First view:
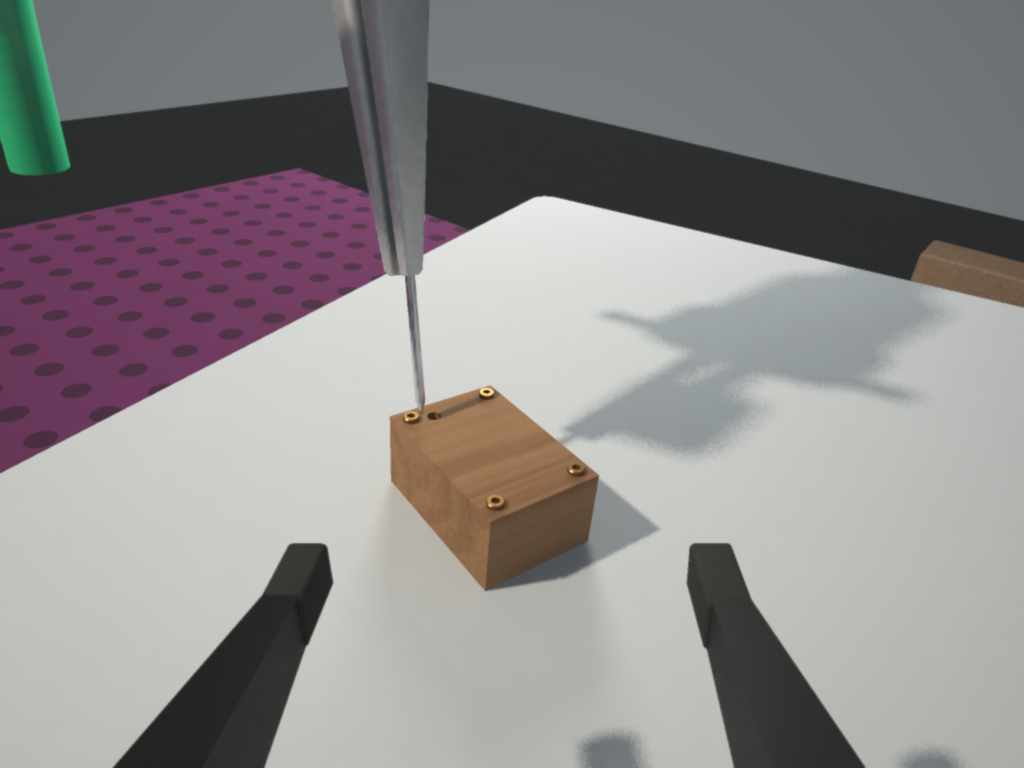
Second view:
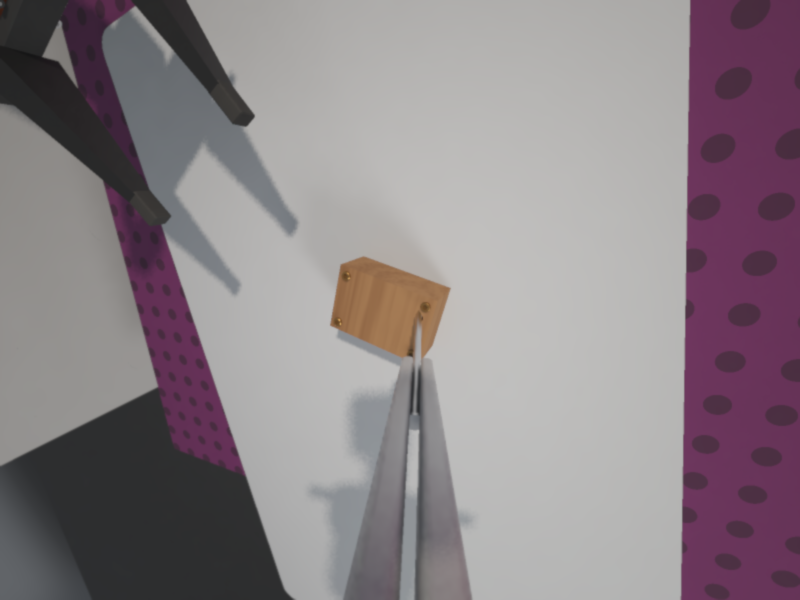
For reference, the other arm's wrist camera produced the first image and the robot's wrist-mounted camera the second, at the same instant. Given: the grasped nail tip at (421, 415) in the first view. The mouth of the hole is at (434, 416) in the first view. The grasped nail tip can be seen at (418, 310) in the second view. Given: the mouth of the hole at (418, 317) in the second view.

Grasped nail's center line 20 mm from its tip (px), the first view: (416, 358)
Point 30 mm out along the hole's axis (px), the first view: (435, 341)
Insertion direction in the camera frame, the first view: [-0.07, 0.85, 0.52]
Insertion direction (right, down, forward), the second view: [0.39, -0.28, 0.88]
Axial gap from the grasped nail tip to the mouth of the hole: 3 mm
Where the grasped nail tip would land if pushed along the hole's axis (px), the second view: (420, 309)
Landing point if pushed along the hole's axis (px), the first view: (421, 421)
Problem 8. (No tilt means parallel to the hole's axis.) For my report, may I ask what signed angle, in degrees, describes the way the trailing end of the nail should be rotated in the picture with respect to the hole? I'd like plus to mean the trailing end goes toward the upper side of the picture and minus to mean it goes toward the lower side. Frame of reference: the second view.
+10.6°
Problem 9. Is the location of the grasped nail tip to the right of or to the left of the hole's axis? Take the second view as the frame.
Right
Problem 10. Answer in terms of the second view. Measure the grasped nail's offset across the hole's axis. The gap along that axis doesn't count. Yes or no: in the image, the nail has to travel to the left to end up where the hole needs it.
Yes
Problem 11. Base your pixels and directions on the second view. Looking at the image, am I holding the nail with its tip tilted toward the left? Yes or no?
Yes
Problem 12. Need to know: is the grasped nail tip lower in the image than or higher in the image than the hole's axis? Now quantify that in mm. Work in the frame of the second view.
Higher, 5 mm
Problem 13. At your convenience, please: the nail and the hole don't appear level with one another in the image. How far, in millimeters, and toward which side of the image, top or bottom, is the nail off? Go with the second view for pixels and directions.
Toward the top, 5 mm
